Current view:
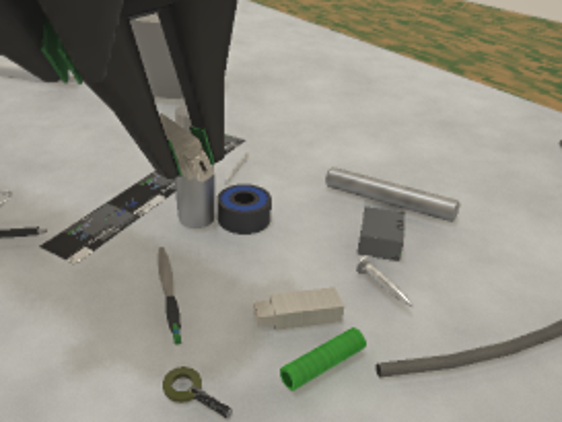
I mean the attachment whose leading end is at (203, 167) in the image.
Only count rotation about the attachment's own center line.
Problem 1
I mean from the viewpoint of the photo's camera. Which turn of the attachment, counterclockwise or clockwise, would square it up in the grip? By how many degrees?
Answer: 13° clockwise

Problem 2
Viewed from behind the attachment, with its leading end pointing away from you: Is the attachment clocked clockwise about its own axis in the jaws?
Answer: Yes

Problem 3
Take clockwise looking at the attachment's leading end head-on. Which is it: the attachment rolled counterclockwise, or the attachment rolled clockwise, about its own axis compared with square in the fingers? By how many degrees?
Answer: 13° counterclockwise
